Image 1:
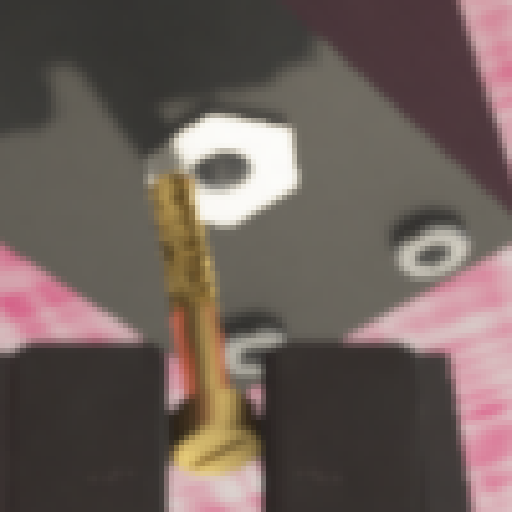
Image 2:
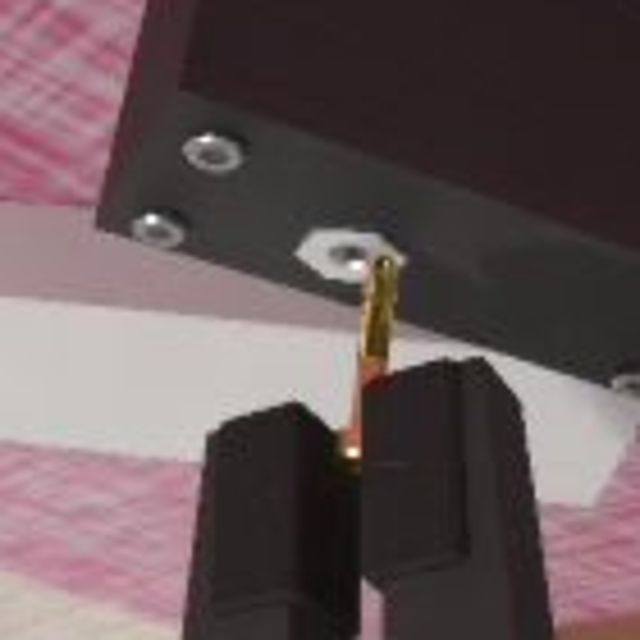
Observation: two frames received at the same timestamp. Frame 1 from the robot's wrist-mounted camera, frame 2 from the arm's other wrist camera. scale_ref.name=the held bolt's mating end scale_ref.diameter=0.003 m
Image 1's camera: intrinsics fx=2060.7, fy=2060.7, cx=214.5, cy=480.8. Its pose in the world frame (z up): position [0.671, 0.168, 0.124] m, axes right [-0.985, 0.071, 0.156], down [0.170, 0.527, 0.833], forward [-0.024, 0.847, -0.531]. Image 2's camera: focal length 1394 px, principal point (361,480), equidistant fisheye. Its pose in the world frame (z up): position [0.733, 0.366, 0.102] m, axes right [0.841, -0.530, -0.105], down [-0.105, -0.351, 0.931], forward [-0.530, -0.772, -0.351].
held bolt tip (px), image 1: (172,185)
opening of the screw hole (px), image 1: (221,172)
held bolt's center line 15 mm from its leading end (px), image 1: (204,372)
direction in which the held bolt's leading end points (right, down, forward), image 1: [-0.14, -0.84, 0.53]
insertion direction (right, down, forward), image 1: [-0.16, -0.83, 0.53]
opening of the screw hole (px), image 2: (350,256)
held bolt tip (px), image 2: (382,263)
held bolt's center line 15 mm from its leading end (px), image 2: (367,406)
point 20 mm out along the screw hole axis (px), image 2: (326,448)
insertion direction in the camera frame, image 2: [0.11, -0.93, 0.35]
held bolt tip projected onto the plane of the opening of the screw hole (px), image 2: (383,253)
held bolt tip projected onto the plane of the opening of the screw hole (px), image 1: (170,173)

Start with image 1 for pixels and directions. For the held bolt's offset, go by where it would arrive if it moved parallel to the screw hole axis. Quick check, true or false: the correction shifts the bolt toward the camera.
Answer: False

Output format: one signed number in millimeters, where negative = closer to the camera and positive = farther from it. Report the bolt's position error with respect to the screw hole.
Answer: -0.9

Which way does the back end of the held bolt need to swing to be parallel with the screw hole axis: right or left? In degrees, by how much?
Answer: 1 degree right

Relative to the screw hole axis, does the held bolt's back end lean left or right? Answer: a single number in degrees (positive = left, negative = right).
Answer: 1

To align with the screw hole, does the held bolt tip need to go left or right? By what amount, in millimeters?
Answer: 3.3 mm right

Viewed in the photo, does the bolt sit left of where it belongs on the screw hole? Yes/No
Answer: Yes
